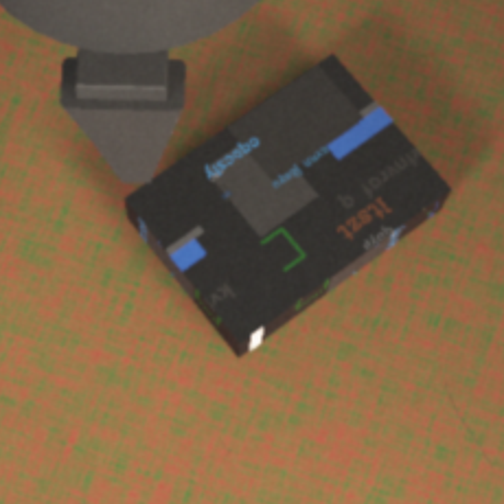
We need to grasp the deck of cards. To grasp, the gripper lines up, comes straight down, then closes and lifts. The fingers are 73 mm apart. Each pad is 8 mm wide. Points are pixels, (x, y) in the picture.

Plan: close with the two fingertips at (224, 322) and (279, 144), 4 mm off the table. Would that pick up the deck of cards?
No.
